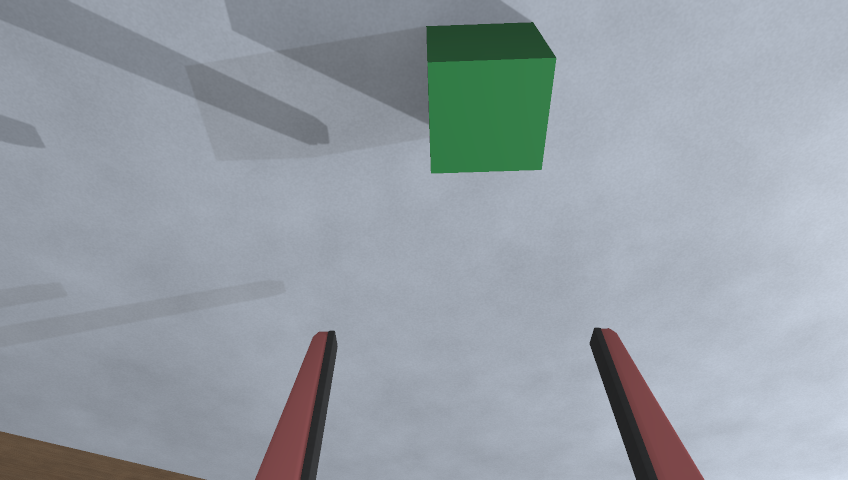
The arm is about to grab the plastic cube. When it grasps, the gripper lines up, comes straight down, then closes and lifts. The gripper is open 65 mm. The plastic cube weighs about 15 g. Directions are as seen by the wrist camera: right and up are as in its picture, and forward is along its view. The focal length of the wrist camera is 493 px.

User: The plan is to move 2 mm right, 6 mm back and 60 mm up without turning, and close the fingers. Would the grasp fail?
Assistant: No.

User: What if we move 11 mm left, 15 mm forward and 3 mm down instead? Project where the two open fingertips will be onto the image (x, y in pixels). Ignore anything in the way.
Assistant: (306, 339) and (534, 336)

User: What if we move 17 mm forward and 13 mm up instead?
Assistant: (347, 282) and (571, 280)

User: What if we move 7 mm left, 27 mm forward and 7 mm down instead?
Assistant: (330, 344) and (540, 341)
